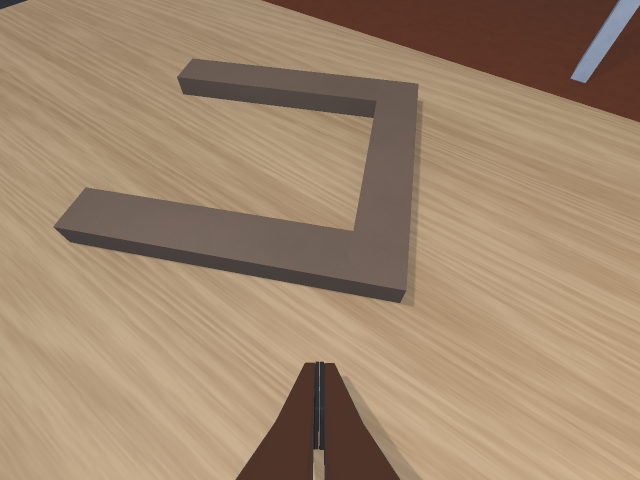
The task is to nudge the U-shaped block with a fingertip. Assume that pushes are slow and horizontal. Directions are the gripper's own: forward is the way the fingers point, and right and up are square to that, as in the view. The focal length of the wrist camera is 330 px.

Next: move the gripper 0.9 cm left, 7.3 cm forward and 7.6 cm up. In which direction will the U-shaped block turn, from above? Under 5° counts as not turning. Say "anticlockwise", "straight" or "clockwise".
straight
